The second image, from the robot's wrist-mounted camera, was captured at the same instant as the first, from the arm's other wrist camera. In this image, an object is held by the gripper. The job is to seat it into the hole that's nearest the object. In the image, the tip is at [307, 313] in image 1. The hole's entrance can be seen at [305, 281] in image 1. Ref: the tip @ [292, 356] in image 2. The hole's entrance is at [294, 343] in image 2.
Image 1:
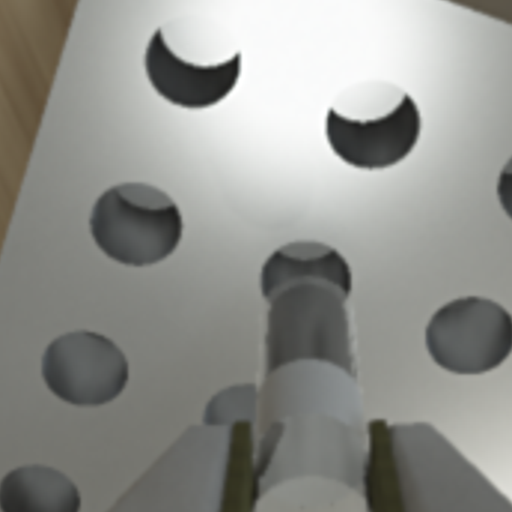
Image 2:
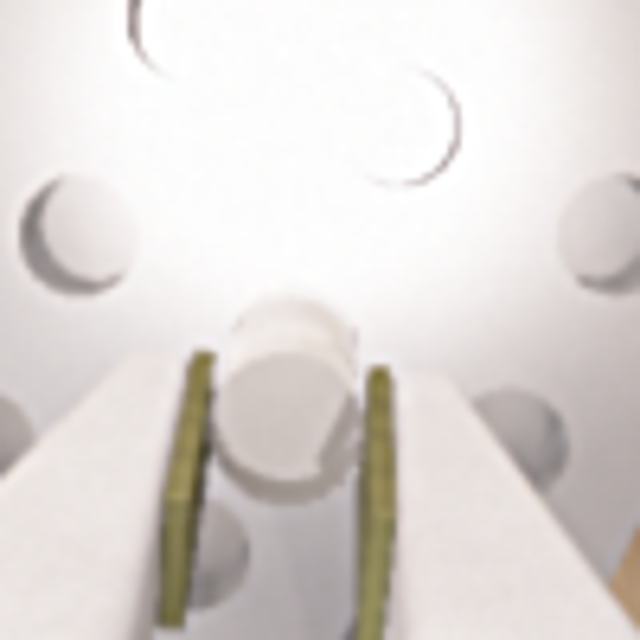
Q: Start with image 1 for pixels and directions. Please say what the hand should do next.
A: It's lined up and straight, so guide it straight in.
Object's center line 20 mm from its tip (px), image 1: [309, 384]
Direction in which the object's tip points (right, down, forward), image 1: [0.03, -0.35, 0.93]
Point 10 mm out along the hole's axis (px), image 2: [293, 354]
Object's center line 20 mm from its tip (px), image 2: [290, 381]
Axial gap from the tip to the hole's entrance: 10.8 mm
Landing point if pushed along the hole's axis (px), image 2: [293, 344]
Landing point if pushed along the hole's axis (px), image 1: [306, 280]
